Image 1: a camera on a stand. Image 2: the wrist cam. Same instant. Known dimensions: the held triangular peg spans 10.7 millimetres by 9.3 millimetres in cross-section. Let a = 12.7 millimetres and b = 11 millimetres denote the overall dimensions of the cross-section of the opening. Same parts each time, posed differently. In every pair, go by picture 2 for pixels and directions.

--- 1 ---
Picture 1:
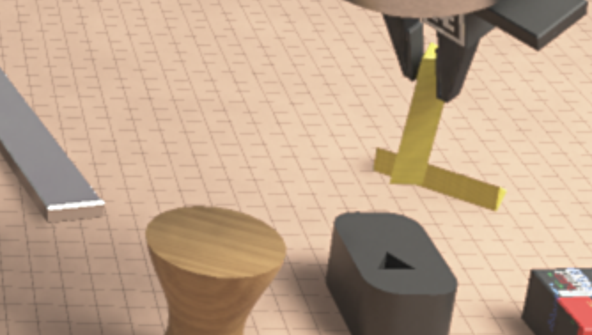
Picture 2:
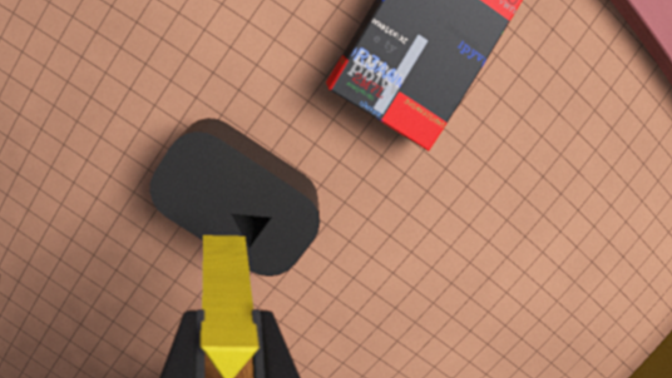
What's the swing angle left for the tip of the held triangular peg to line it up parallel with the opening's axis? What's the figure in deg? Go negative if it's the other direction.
-9
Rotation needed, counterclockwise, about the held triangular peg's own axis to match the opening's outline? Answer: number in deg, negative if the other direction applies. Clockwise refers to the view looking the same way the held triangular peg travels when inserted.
0
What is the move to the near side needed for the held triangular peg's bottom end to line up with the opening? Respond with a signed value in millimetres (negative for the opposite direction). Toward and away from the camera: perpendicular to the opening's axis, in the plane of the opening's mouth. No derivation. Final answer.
-3.2
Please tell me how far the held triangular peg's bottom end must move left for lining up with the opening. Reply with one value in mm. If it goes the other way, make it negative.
-5.9
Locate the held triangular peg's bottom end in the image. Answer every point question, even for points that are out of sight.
[223, 245]

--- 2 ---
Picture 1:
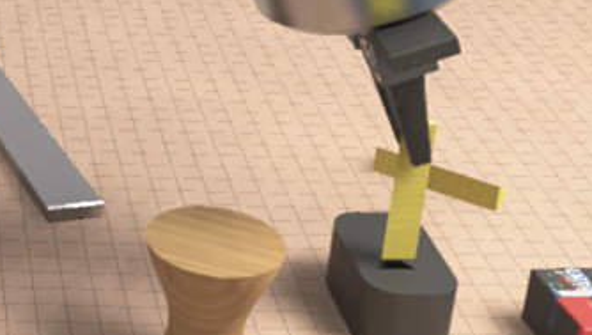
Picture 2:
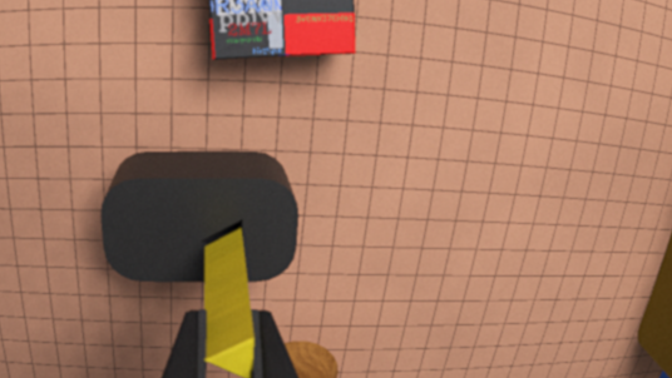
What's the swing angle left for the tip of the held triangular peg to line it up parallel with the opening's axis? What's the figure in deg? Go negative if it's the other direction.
0
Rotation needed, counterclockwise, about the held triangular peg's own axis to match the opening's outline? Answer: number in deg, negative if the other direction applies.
0
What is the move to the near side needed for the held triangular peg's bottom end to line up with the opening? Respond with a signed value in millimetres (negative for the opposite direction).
0.0
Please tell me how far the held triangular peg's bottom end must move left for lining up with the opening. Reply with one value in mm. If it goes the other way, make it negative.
0.0
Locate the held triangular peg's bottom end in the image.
[228, 245]
